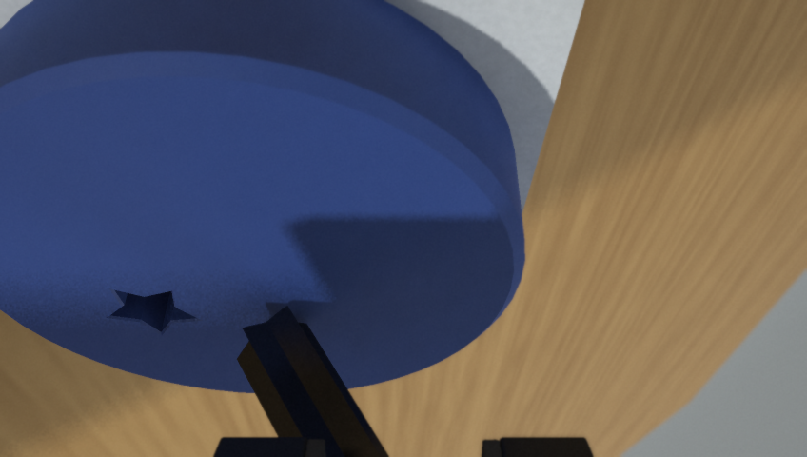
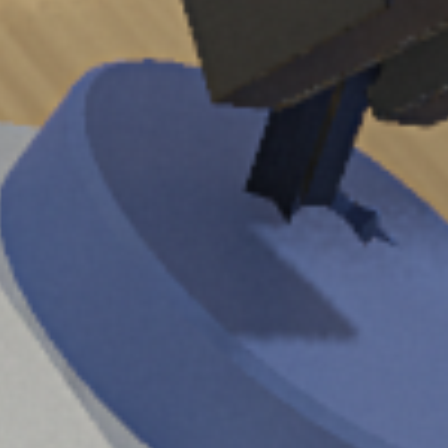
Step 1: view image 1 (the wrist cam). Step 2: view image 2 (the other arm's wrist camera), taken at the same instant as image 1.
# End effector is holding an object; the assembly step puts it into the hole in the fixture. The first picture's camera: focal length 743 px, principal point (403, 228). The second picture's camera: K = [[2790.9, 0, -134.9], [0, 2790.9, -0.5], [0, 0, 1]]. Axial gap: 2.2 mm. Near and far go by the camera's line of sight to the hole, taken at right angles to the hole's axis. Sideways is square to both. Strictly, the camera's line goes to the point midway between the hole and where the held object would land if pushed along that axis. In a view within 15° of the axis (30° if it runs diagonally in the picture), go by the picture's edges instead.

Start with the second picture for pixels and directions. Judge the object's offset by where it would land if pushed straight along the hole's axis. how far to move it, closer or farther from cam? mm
farther, 12 mm
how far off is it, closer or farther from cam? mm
closer, 12 mm
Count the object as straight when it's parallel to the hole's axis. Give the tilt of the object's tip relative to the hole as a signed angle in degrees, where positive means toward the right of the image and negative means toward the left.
+12°
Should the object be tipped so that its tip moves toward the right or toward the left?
Its tip should move toward the left.
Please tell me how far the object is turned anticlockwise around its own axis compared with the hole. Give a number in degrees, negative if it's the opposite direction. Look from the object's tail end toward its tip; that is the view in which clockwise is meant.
3
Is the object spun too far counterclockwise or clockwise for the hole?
Counterclockwise
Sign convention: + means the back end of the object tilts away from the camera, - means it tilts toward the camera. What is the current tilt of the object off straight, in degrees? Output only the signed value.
-30
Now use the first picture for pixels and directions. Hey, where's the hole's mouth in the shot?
(150, 311)
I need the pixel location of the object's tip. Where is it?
(268, 331)
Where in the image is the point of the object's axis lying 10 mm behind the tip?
(306, 397)
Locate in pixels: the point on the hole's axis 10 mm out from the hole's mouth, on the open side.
(132, 388)
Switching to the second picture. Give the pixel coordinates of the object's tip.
(287, 189)
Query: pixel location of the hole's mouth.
(358, 216)
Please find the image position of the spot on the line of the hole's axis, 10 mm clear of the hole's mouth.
(413, 149)
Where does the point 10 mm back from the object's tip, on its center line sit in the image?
(308, 129)
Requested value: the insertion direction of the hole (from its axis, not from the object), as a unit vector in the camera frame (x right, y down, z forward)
[-0.52, 0.75, 0.40]
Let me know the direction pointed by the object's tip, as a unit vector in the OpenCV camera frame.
[-0.10, 0.66, 0.74]
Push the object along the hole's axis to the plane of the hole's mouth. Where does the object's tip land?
(275, 204)
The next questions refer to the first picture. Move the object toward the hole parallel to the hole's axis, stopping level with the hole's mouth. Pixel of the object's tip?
(270, 315)
